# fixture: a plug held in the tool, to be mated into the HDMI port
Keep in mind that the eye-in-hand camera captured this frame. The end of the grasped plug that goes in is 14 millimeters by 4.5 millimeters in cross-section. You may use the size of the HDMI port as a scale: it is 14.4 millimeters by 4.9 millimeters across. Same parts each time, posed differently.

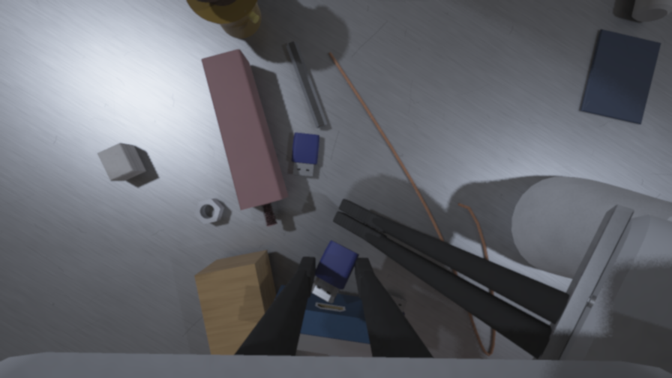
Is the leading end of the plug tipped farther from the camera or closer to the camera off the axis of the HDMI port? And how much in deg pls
Closer, 8 degrees

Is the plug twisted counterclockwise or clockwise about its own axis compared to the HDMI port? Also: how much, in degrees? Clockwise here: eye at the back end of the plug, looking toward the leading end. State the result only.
Clockwise, 17 degrees

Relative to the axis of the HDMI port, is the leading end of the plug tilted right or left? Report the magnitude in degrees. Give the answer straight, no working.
Left, 17 degrees

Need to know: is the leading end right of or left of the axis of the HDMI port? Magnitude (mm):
Left, 6.0 mm
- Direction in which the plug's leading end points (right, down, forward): [-0.44, 0.89, -0.10]

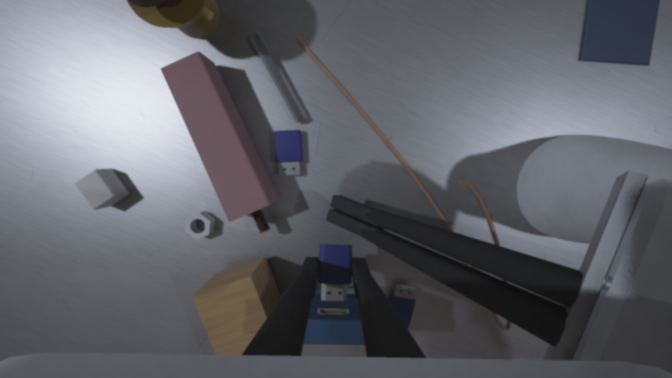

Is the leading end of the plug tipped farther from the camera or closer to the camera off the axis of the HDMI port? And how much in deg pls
Closer, 14 degrees

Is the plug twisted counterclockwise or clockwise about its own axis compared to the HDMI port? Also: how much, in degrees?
Counterclockwise, 6 degrees

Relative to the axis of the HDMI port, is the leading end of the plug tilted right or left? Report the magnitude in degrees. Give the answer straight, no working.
Left, 1 degree

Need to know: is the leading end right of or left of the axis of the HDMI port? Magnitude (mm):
Right, 0.2 mm
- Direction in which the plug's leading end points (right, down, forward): [-0.04, 0.99, -0.15]

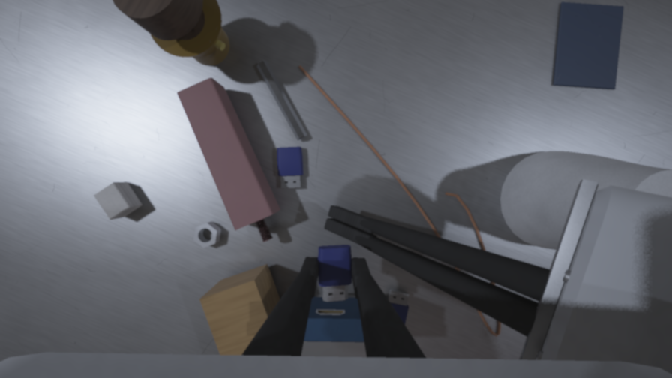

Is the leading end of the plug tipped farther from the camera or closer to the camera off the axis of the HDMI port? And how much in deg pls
Farther, 2 degrees

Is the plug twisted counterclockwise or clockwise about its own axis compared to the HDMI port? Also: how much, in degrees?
Counterclockwise, 9 degrees

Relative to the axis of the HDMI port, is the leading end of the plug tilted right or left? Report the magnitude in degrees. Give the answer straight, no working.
Right, 2 degrees

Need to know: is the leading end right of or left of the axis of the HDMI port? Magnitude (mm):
Right, 2.8 mm
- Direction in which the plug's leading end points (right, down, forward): [0.02, 1.00, 0.07]

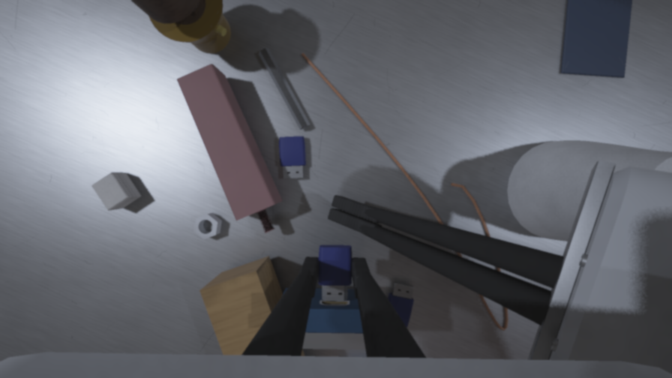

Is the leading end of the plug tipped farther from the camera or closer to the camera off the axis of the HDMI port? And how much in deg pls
0 degrees

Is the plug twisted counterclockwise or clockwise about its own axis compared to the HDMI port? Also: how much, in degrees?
0 degrees

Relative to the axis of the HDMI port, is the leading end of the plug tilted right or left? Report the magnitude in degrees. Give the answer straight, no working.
0 degrees

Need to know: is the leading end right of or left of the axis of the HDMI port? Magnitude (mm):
0.0 mm
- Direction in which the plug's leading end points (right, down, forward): [-0.02, 1.00, 0.04]

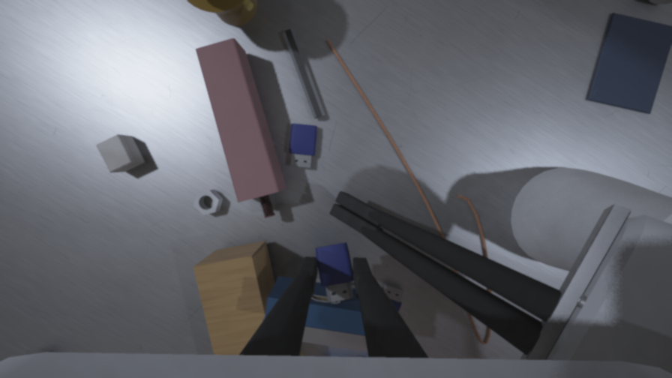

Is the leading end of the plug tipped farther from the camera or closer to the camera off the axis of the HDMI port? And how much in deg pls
Closer, 11 degrees

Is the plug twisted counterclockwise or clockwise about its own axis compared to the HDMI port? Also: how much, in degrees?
Clockwise, 3 degrees

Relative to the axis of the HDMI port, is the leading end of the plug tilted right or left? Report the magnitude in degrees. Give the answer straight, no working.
Right, 20 degrees

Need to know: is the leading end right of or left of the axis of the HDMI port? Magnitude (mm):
Right, 8.3 mm
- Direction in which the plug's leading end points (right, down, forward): [0.18, 0.98, -0.11]

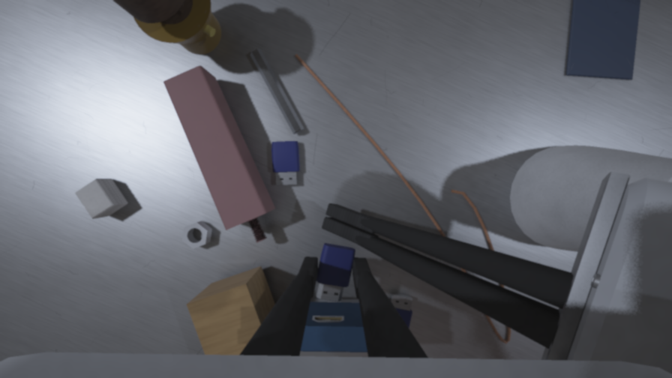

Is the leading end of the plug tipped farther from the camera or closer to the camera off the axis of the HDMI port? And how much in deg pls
0 degrees

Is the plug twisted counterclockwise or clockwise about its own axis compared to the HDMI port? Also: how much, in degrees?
Counterclockwise, 9 degrees

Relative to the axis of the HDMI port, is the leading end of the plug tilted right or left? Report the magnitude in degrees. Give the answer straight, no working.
Left, 11 degrees

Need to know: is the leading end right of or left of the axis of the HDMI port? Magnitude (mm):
Right, 0.1 mm
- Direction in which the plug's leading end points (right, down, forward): [-0.21, 0.98, 0.04]
